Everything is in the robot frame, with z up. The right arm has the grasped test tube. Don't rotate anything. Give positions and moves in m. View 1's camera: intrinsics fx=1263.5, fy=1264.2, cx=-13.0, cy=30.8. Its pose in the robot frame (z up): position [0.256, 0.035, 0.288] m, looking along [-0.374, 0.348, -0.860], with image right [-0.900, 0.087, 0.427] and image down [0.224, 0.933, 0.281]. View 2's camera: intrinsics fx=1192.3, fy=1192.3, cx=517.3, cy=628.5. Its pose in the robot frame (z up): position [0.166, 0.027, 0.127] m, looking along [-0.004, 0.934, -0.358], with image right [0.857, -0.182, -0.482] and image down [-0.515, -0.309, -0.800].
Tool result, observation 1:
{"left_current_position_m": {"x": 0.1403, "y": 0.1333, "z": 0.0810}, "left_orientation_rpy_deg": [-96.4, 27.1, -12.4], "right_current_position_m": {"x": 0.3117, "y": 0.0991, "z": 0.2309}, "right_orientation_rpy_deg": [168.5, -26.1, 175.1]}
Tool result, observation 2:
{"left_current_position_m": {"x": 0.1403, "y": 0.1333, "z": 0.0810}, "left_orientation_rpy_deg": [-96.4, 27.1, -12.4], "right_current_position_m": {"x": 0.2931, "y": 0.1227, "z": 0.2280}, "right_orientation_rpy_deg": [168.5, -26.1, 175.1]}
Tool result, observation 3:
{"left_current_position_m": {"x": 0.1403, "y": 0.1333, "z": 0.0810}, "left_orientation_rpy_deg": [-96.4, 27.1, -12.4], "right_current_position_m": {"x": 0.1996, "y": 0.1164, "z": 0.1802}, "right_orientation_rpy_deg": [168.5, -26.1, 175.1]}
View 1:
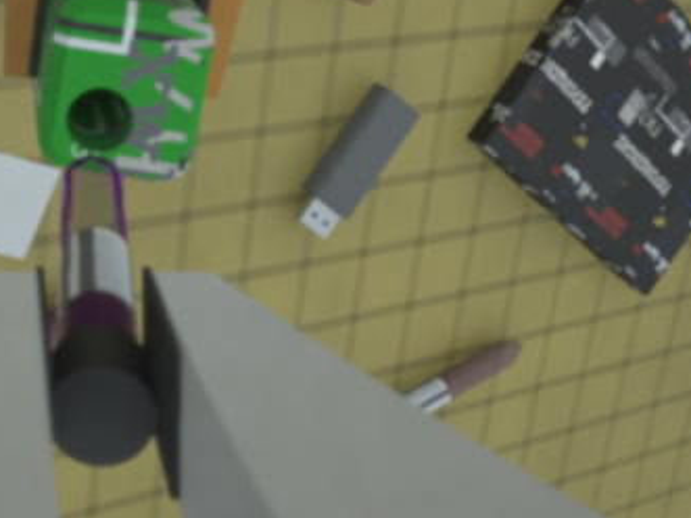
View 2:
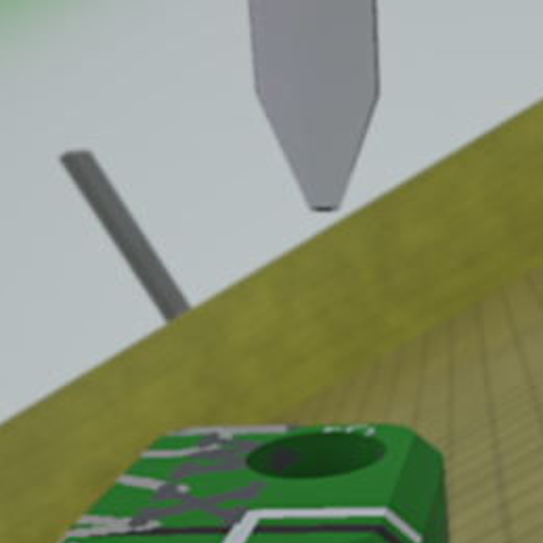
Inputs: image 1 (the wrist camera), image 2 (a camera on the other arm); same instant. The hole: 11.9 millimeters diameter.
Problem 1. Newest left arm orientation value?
[-96.4, 27.1, -12.4]

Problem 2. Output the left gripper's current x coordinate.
0.1403

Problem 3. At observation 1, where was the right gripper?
{"x": 0.3117, "y": 0.0991, "z": 0.2309}

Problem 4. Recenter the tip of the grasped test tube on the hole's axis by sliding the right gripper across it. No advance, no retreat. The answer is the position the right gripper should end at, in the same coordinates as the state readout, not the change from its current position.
{"x": 0.1969, "y": 0.1144, "z": 0.1812}
